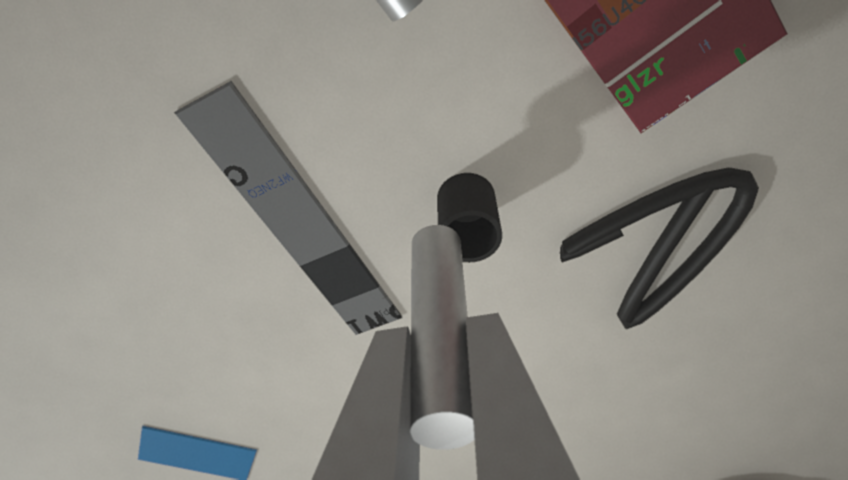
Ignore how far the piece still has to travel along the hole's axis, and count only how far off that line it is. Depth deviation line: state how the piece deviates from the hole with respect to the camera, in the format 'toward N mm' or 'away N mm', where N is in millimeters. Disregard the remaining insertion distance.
toward 3.9 mm
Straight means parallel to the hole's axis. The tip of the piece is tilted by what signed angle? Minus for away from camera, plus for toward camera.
+4°
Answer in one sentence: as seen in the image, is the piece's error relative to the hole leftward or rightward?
Its error is leftward.
